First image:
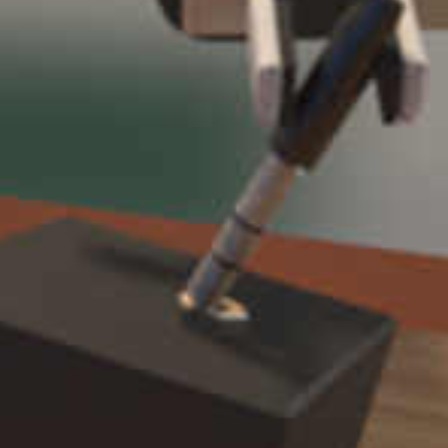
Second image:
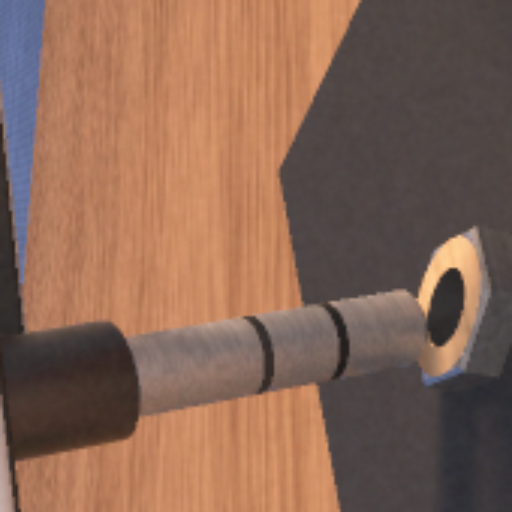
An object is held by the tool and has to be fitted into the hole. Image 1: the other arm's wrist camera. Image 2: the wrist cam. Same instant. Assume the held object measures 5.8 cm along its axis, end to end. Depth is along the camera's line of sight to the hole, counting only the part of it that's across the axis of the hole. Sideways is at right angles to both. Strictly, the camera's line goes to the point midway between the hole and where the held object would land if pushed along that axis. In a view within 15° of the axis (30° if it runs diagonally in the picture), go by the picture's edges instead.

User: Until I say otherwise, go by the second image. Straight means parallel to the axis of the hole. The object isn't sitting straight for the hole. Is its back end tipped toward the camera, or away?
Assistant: Toward

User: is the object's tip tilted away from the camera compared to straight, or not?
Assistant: yes

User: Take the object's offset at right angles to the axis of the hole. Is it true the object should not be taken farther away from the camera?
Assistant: Yes

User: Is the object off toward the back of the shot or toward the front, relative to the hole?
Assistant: Toward the back

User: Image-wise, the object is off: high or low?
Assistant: Low

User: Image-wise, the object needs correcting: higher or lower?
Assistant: Higher

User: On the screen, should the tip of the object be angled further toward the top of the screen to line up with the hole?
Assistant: No

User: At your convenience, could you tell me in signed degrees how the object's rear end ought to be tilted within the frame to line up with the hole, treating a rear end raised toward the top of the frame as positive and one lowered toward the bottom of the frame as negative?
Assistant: +16°

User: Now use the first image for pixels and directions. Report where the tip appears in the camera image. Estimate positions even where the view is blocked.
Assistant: (199, 301)

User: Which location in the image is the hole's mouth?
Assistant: (212, 304)

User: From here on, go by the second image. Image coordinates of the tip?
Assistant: (412, 326)

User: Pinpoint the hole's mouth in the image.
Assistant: (446, 307)

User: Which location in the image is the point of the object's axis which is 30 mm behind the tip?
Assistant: (112, 381)

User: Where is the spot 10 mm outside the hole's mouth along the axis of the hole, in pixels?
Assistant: (341, 288)

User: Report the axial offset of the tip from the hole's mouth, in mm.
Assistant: 1 mm

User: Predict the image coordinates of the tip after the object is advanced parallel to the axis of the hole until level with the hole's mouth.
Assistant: (421, 328)

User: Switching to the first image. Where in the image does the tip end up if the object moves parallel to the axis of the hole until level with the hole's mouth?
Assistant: (198, 306)
